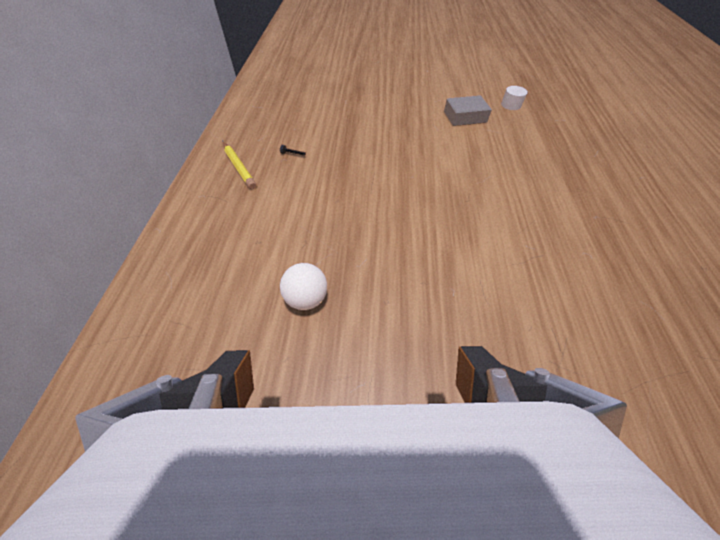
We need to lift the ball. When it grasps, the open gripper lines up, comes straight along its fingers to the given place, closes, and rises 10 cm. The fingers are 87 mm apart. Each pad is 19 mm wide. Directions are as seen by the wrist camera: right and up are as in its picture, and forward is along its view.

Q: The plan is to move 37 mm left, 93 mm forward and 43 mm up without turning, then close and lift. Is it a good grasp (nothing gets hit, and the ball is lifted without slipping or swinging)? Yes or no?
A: Yes
